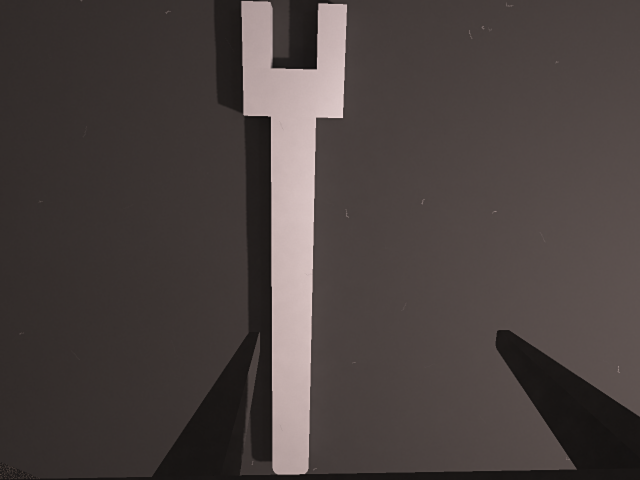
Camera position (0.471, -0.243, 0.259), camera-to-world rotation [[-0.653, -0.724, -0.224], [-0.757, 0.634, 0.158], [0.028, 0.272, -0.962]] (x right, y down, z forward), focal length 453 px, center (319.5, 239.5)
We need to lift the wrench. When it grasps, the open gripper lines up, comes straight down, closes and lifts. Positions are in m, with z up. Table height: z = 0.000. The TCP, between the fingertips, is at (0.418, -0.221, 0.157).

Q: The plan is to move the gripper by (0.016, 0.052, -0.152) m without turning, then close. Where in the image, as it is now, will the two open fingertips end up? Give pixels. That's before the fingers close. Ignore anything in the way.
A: (201, 248) and (303, 248)

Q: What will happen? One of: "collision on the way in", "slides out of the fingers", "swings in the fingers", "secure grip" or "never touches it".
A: collision on the way in
